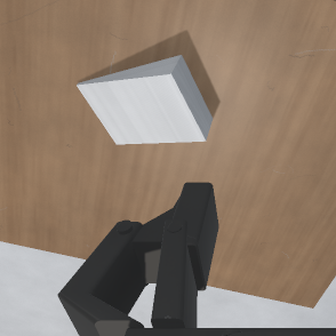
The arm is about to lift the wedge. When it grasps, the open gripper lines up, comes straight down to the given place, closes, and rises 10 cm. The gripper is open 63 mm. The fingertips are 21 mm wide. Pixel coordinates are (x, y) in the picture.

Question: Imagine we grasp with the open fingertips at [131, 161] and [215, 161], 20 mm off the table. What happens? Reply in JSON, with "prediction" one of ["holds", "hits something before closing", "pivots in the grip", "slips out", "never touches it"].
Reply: {"prediction": "never touches it"}
